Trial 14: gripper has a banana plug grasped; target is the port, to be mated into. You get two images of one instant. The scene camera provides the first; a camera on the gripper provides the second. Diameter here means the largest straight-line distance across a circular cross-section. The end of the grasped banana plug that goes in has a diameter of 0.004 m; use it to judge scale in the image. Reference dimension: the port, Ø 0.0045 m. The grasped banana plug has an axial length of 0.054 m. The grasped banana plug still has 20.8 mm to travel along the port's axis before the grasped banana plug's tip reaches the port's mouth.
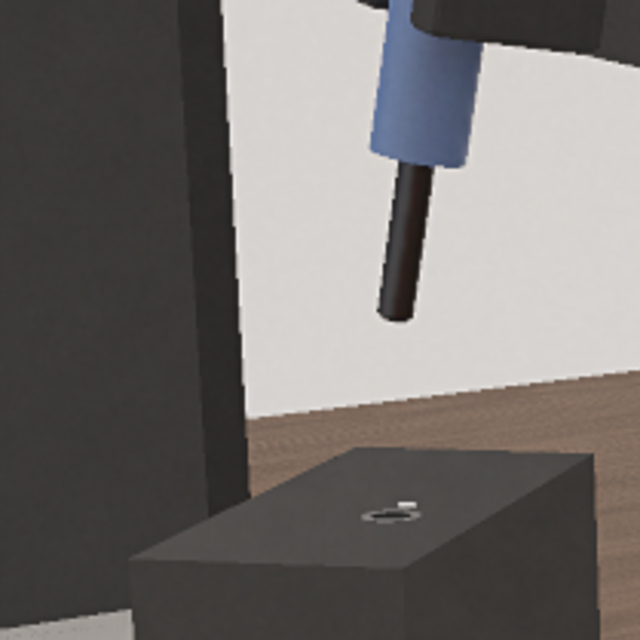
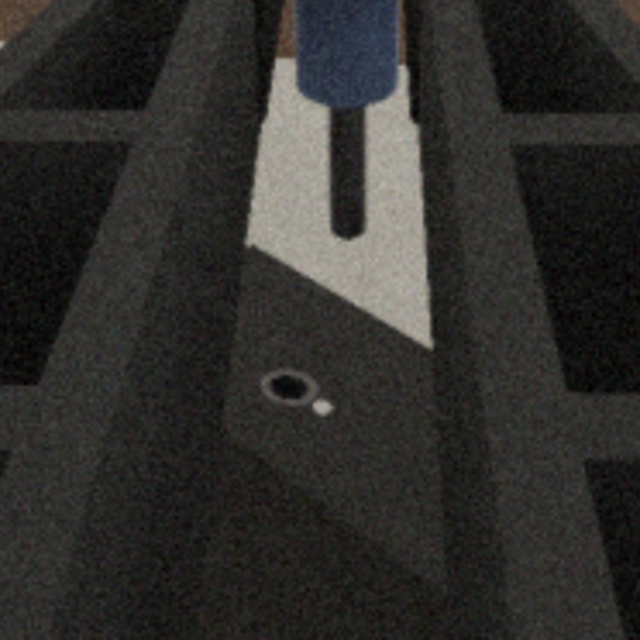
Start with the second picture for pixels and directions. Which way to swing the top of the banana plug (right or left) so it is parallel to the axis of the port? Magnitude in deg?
Right, 6°
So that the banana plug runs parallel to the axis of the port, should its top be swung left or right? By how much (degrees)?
Right, 6°
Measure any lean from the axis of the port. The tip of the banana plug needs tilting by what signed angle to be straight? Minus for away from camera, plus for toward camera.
+9°
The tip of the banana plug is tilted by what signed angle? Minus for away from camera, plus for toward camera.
-9°
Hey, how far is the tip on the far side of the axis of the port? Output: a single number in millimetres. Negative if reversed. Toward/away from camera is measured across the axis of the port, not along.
-3.0
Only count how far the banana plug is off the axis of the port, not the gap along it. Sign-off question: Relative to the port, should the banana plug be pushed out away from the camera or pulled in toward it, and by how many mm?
Out away from the camera, 3.0 mm
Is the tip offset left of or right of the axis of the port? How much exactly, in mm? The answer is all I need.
Right, 4.5 mm
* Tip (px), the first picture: [394, 319]
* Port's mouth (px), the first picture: [391, 516]
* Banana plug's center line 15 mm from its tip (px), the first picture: [413, 184]
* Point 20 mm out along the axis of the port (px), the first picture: [382, 334]
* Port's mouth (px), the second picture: [289, 387]
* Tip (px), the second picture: [348, 232]
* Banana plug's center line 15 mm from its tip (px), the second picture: [347, 107]
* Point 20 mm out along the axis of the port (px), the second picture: [307, 220]
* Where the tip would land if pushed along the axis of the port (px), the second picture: [327, 409]
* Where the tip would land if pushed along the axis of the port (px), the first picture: [403, 506]
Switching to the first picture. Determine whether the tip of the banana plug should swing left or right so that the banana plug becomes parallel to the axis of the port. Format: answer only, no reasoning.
Right
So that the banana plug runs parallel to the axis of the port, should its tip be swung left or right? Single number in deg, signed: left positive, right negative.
-11
